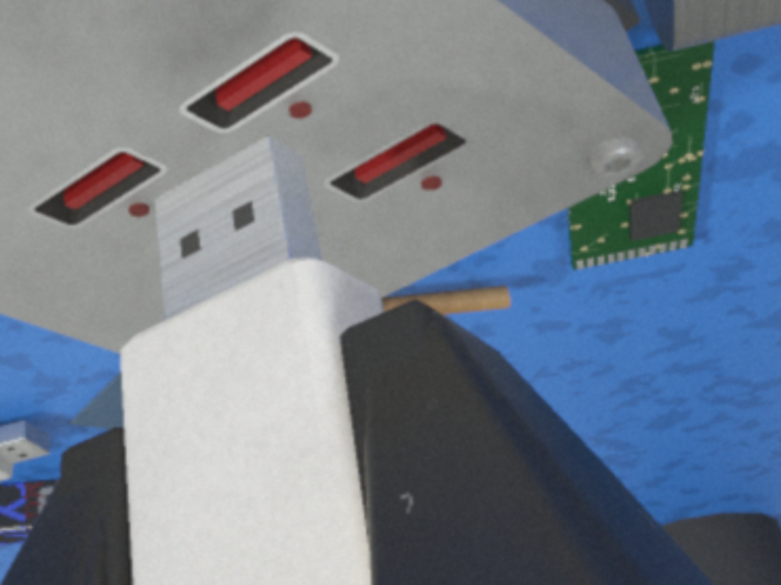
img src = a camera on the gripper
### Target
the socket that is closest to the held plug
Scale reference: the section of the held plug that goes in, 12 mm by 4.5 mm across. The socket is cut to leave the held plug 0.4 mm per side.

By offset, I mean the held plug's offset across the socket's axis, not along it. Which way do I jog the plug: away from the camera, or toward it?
toward

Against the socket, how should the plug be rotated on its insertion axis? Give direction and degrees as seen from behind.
Anticlockwise 4°

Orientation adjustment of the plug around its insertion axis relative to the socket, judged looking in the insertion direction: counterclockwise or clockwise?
counterclockwise

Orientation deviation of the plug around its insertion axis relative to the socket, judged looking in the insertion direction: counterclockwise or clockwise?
clockwise

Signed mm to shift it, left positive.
-3.6 mm

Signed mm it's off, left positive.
3.6 mm

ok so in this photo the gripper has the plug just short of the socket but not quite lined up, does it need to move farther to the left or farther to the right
farther to the right
